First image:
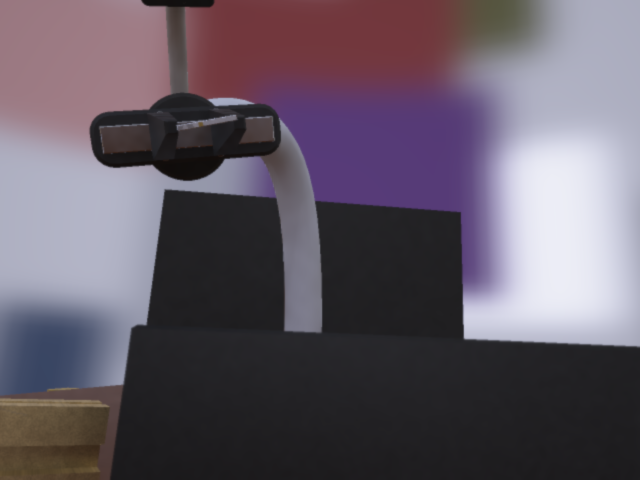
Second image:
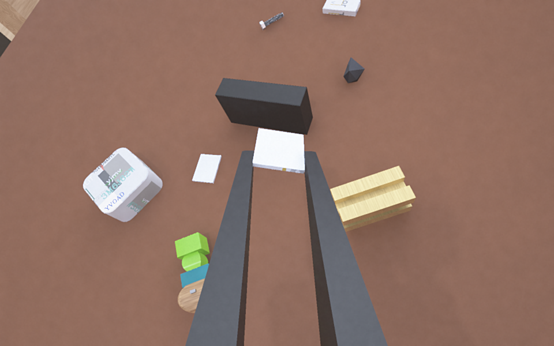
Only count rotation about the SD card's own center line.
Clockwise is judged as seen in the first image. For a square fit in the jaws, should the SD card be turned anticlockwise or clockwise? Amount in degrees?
clockwise, 7°
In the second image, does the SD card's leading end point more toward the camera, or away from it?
away
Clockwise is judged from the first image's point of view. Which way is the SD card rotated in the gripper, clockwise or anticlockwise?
anticlockwise
